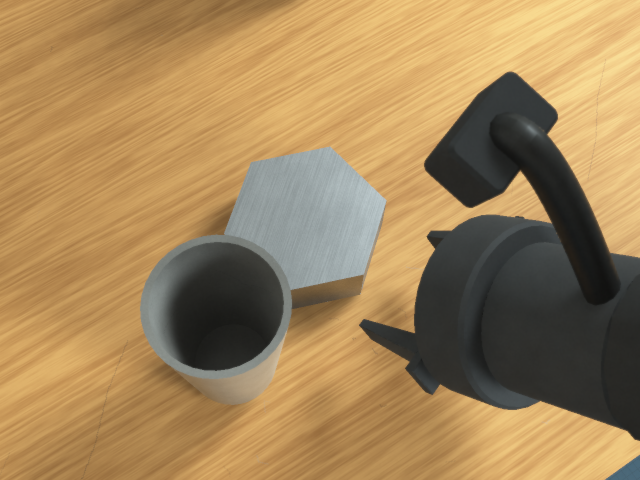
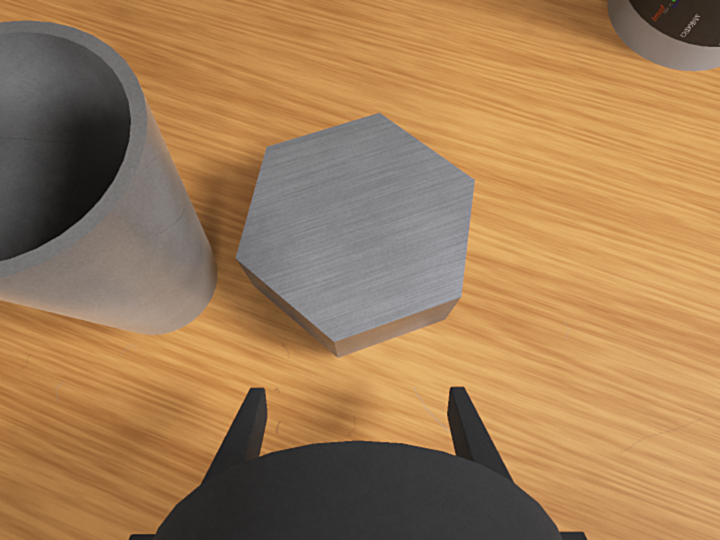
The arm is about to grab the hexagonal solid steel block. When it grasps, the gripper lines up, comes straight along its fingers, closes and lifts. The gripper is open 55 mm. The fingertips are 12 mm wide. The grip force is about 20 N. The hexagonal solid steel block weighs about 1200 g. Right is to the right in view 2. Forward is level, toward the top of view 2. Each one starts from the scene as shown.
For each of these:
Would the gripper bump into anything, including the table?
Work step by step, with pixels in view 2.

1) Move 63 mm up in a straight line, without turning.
Path of the gripper's tip: (357, 401) to (357, 373)
Height above the table: 31 mm to 95 mm
Nothing is in the way.
Answer: No

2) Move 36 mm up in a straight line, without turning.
Path of the gripper's tip: (357, 401) to (357, 389)
Height above the table: 31 mm to 67 mm
Nothing is in the way.
Answer: No

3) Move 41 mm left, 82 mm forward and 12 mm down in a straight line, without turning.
Path of the gripper's tip: (357, 401) to (248, 178)
Height above the table: 31 mm to 19 mm
After 27 mm, a finger hits the hexagonal solid steel block at (407, 315).
Answer: Yes

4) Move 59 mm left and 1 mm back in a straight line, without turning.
Path of the gripper's tip: (357, 401) to (160, 404)
Height above the table: 31 mm to 31 mm
Nothing is in the way.
Answer: No
